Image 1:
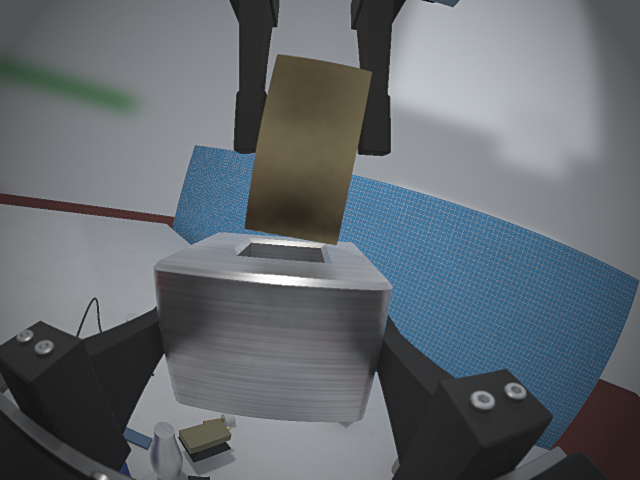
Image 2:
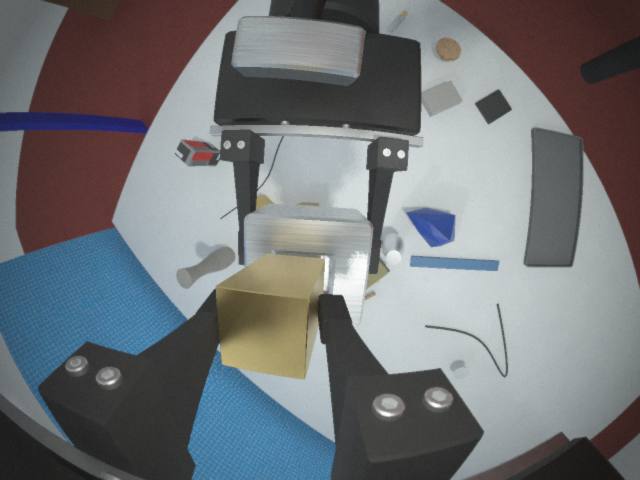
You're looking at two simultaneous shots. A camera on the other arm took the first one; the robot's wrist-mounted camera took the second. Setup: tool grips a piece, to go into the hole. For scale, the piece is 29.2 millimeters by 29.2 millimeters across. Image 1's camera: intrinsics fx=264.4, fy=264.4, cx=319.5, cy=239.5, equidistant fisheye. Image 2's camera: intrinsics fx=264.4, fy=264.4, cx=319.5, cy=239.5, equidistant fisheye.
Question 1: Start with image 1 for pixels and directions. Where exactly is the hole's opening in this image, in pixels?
(283, 248)
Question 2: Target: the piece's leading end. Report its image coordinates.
(293, 227)
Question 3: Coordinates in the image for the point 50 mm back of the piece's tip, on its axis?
(319, 90)
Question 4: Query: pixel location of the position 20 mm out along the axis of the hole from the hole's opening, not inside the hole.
(286, 194)
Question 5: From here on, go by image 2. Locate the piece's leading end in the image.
(294, 284)
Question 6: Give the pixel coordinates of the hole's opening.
(302, 282)
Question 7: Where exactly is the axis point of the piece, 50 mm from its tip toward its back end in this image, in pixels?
(265, 328)
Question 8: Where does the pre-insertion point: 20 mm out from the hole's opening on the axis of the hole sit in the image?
(299, 298)
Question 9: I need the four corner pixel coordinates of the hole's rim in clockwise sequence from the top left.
(274, 253), (332, 256), (328, 308), (274, 304)
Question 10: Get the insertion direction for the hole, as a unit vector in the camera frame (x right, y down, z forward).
[0.01, -0.24, 0.97]
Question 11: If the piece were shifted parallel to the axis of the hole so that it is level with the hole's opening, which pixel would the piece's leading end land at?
(296, 278)
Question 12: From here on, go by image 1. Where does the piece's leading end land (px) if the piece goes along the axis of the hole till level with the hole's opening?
(291, 250)
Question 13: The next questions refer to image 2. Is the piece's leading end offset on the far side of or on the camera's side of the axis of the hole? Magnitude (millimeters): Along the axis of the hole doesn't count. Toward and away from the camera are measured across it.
Camera's side, 1.5 mm
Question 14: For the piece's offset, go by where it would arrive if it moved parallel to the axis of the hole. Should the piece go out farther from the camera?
Yes
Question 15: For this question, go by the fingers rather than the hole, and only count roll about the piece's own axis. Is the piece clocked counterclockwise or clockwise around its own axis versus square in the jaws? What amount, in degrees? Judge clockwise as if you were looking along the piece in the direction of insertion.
Clockwise, 0.7 degrees
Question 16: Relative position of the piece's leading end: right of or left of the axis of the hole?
Left
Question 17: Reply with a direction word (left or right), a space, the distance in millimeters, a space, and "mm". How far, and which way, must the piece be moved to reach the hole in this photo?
right 3.6 mm
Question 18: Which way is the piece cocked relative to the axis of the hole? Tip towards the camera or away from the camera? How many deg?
Away, 4.7 degrees
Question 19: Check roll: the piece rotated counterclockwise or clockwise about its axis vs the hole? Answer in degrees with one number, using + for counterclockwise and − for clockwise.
0.3
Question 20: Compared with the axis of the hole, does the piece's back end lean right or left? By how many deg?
Left, 6.5 degrees
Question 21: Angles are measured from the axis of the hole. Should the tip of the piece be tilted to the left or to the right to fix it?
The tip should be tilted to the left.
